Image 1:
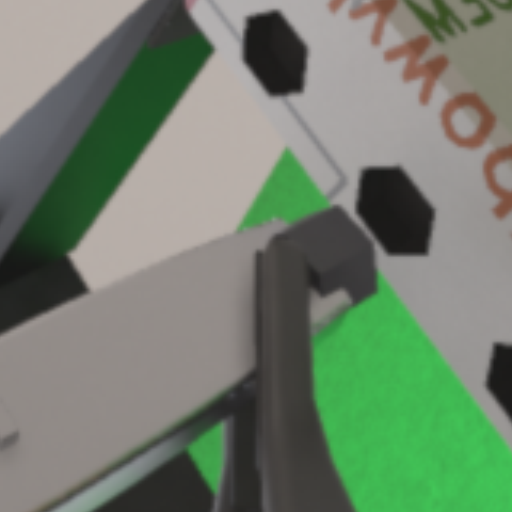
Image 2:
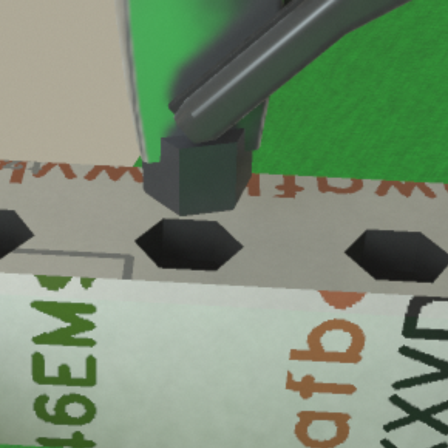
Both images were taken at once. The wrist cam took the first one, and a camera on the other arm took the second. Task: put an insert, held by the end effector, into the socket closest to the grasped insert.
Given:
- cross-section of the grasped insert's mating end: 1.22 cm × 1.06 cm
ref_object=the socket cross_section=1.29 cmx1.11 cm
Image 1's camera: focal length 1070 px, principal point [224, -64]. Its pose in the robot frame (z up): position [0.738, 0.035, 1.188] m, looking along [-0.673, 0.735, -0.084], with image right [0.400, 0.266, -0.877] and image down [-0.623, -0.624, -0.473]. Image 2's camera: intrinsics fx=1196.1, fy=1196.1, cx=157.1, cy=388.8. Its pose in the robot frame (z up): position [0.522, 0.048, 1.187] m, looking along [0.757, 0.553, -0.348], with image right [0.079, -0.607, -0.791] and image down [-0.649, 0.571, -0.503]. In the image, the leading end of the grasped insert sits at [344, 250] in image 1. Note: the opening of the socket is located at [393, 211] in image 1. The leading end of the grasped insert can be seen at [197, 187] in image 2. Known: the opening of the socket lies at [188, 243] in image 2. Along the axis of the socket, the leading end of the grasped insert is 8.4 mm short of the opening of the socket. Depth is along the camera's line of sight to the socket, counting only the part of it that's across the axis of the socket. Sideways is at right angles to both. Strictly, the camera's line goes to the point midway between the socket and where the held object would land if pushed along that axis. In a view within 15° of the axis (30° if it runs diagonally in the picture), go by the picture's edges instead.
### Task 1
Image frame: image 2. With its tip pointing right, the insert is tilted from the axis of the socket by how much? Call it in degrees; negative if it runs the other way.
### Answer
3
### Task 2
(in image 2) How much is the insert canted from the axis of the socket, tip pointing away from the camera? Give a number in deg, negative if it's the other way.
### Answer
6
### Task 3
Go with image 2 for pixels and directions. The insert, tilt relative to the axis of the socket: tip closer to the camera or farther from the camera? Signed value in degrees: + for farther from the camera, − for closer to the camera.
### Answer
6
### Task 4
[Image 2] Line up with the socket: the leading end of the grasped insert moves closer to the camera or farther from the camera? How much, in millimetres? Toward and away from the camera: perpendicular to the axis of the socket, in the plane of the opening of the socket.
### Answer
Farther, 1.8 mm
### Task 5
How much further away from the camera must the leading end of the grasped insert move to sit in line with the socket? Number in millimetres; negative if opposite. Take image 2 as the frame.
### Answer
1.8
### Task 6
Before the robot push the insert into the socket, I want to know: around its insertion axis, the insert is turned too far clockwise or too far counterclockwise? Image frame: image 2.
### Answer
Too far counterclockwise
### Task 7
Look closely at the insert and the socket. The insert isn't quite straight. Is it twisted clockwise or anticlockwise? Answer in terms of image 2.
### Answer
anticlockwise
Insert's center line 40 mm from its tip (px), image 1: [40, 423]
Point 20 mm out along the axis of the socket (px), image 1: [280, 281]
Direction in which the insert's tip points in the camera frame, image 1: [0.78, -0.23, 0.59]
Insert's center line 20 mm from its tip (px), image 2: [197, 18]
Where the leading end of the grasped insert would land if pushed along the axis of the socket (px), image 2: [193, 252]
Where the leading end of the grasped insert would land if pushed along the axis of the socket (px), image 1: [389, 222]
